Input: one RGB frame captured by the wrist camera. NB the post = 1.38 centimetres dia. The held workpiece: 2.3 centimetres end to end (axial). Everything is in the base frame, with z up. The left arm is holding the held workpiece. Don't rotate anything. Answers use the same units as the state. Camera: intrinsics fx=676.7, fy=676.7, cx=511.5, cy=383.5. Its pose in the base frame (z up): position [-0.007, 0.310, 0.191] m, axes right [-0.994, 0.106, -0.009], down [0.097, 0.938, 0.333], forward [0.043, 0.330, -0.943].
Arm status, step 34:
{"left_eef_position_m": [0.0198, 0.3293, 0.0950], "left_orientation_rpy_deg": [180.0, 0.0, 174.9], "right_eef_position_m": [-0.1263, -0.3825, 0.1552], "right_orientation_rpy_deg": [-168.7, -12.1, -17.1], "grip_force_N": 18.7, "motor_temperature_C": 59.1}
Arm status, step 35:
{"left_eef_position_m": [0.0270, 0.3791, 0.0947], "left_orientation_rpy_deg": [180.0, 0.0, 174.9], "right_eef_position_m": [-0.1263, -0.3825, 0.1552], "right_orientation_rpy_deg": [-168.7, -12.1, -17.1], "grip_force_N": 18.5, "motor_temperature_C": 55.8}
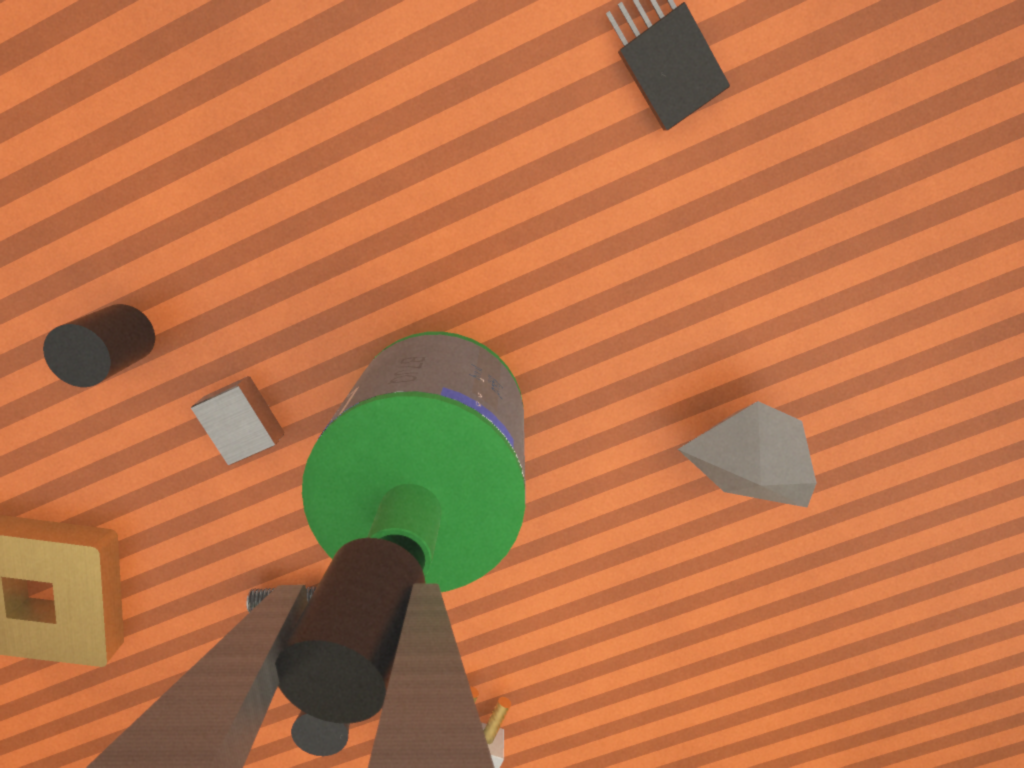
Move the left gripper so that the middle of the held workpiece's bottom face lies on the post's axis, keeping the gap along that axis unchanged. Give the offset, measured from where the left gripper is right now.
[-0.0007, 0.0041, 0.0000]
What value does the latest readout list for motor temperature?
55.8 C
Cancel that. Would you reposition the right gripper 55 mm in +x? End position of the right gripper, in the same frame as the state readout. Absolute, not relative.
[-0.0713, -0.3825, 0.1552]
